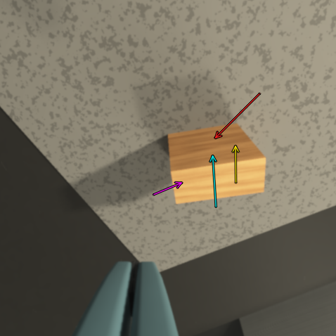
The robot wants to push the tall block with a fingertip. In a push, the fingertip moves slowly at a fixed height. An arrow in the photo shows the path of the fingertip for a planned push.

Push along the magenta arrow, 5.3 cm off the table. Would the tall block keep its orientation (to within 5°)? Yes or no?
Yes
